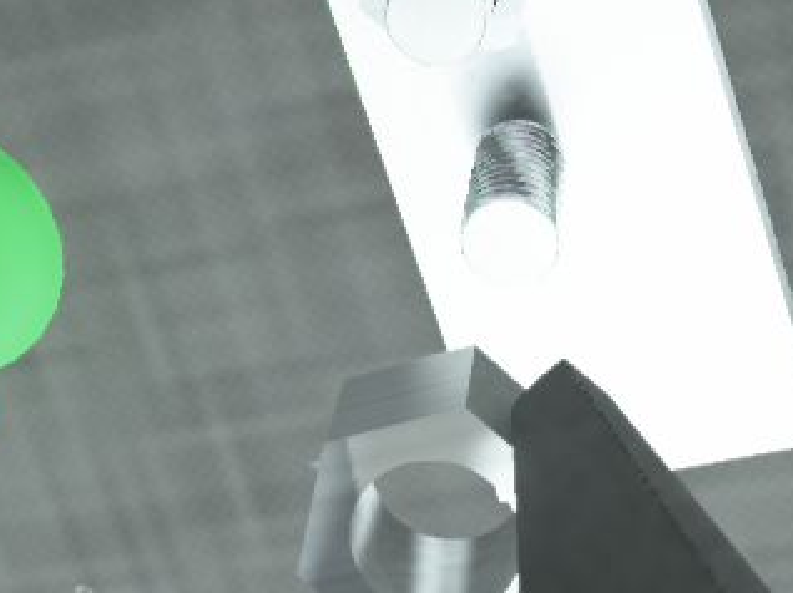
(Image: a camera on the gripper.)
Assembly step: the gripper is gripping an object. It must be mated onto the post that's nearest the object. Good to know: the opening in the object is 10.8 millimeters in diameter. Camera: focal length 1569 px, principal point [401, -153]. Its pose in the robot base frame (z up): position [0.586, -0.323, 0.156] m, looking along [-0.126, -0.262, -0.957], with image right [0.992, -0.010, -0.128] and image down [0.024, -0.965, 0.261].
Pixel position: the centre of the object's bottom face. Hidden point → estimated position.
[448, 466]
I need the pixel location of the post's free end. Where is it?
[509, 244]
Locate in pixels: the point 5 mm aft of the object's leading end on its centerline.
[440, 508]
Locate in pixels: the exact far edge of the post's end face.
[503, 288]
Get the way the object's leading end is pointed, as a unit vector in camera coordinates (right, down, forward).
[0.12, -0.16, 0.98]
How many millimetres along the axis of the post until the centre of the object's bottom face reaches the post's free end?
44 mm
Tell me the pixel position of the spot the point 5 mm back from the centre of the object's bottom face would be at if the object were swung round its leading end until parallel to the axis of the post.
[440, 515]
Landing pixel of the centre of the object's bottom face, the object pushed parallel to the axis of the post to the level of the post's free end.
[494, 167]
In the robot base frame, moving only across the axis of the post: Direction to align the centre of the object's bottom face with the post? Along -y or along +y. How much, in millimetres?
8 mm -y
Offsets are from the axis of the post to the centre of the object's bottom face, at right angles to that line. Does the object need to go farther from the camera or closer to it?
Farther from the camera, by 8 mm.
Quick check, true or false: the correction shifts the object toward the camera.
False
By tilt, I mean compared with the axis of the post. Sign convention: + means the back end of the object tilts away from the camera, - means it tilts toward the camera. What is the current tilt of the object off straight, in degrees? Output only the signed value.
-6
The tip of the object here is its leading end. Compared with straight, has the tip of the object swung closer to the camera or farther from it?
farther
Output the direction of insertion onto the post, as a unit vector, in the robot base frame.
[0.00, 0.00, -1.00]
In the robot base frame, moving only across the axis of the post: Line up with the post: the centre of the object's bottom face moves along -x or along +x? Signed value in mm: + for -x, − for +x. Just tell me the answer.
-1
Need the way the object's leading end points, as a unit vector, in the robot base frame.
[-0.01, -0.11, -0.99]
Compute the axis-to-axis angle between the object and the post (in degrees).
6
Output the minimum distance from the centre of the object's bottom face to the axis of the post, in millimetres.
8
